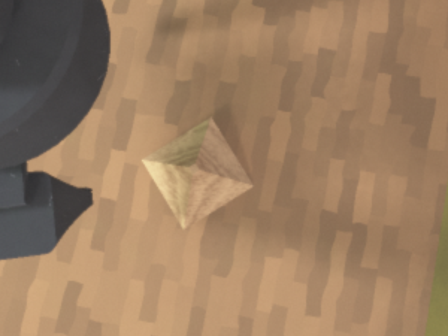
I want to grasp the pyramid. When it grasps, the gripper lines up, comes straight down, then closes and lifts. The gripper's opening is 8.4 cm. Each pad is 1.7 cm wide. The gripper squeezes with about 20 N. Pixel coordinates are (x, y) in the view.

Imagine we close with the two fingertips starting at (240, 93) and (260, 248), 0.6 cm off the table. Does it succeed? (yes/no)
no
